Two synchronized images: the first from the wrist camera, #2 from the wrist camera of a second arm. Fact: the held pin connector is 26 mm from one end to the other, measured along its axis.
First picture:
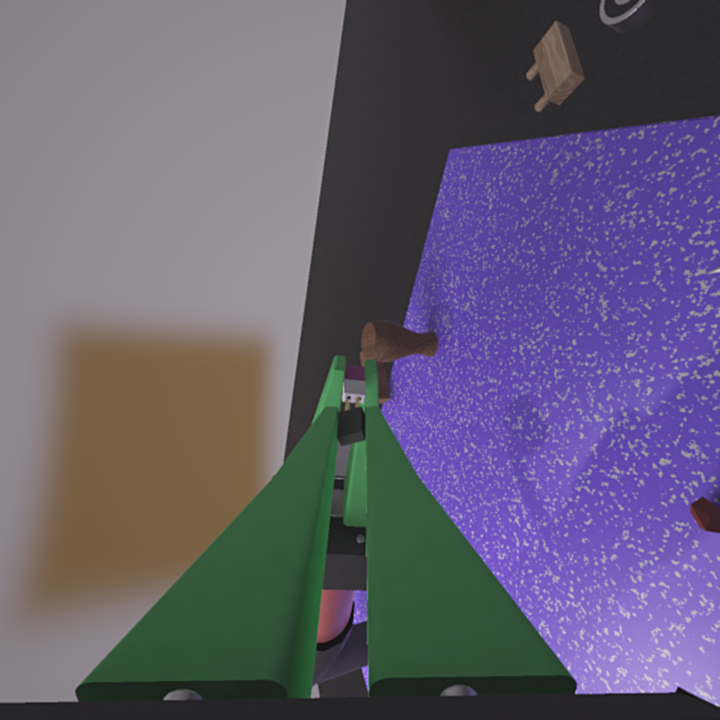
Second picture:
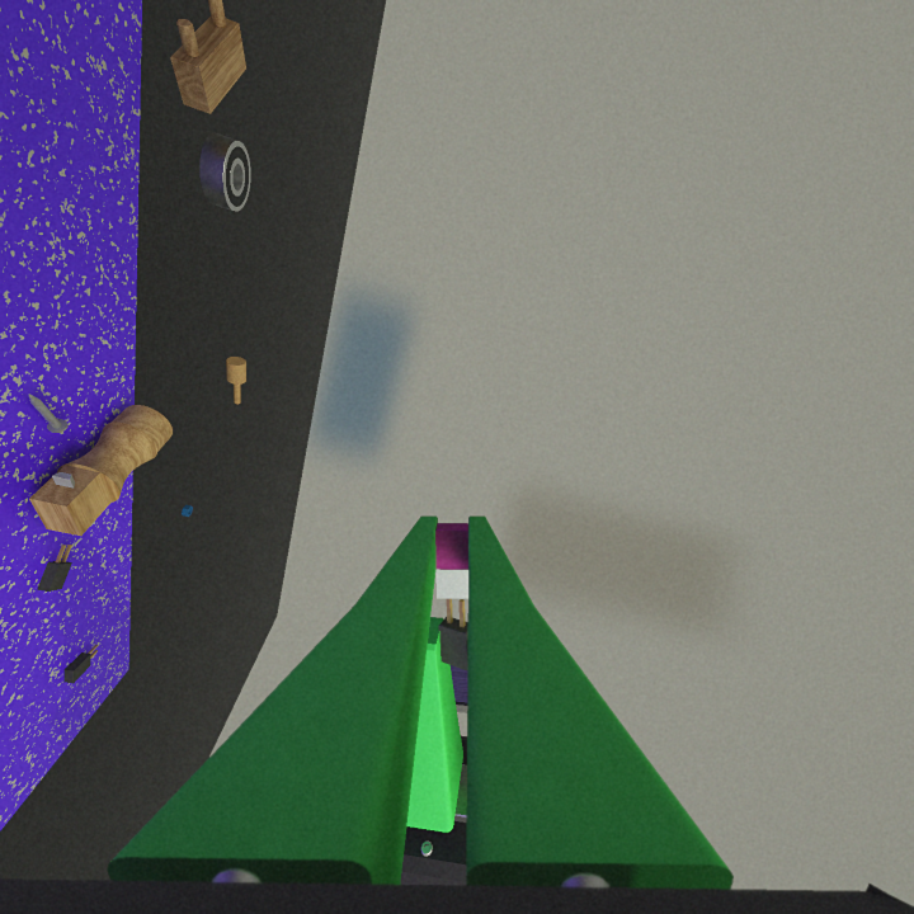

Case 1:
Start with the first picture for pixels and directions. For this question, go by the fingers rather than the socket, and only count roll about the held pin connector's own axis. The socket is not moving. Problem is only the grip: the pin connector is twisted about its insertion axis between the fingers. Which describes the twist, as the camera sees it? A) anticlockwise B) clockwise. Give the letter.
A
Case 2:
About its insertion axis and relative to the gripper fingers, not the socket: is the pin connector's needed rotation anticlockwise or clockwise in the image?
clockwise
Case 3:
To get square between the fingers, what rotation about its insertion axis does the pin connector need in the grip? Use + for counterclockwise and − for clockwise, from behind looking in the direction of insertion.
-17°
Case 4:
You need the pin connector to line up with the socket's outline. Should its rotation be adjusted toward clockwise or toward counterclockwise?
It should be adjusted toward clockwise.
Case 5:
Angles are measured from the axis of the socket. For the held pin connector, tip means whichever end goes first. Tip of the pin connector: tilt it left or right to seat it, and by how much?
Left by 2°
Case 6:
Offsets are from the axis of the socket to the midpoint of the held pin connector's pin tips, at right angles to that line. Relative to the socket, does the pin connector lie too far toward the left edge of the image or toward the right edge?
It lies too far toward the left edge.
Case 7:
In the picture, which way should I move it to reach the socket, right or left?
right
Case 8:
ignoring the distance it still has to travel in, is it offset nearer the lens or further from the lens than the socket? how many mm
nearer the lens, 1.0 mm
